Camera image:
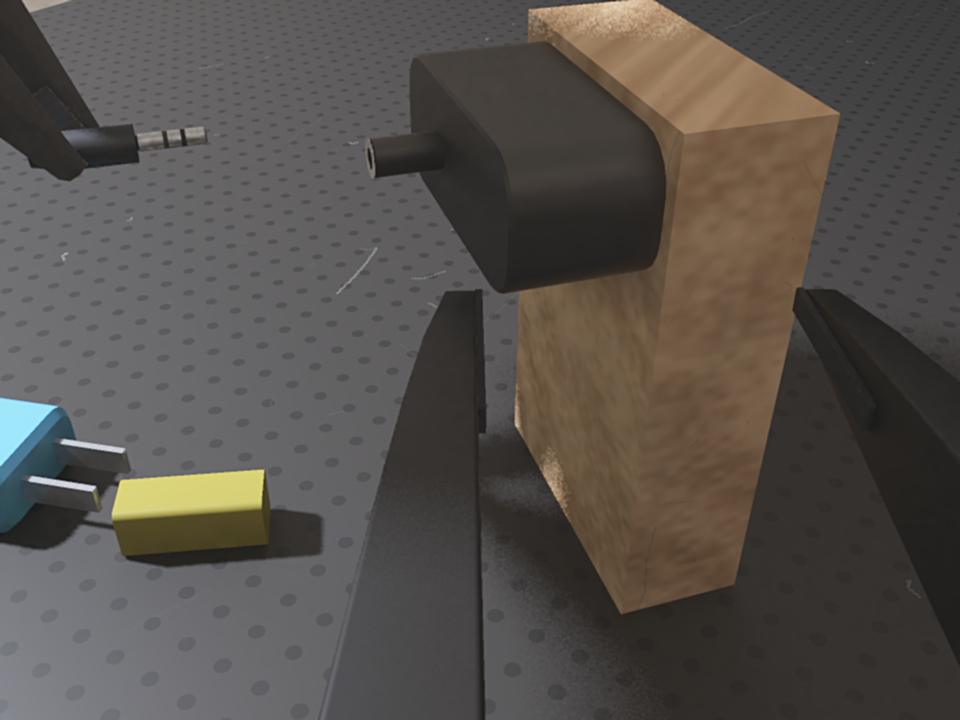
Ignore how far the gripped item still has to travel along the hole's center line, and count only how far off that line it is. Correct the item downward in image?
Yes

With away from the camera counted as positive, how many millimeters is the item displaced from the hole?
43.7 mm

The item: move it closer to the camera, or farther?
Closer

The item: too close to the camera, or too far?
Too far
